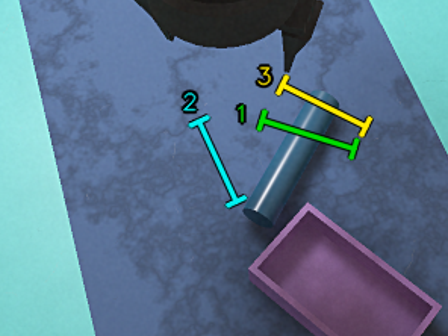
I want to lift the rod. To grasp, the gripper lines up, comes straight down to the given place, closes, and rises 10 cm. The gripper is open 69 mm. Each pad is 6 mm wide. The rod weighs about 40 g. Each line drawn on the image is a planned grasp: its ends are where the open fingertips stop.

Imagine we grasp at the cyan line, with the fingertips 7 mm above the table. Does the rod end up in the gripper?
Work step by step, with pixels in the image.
Open fingertips: [199, 121] and [236, 201]
Way in: clear.
Between the pads: nothing. They close 10 mm to the side of it.
Answer: No.
